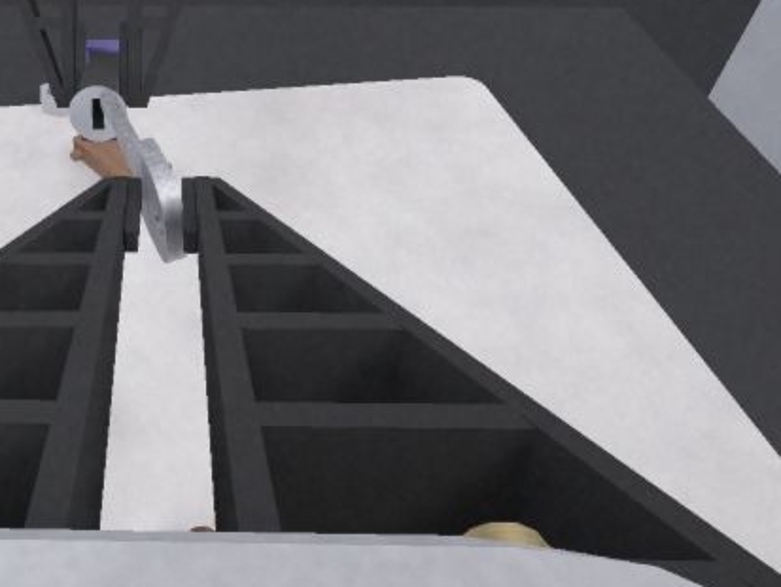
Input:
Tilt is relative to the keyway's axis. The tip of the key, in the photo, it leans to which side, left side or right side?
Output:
left
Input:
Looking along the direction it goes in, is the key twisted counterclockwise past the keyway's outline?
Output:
Yes.
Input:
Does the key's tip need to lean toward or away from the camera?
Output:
It needs to lean away from the camera.
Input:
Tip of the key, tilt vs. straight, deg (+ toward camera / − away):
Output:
7°
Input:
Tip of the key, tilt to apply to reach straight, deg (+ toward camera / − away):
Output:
-7°
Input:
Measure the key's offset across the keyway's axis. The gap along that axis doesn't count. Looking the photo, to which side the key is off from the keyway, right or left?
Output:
Right
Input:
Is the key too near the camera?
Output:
Yes
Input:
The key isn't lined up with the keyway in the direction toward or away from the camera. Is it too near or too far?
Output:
Too near
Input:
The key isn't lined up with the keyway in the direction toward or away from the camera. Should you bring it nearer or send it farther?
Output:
Farther
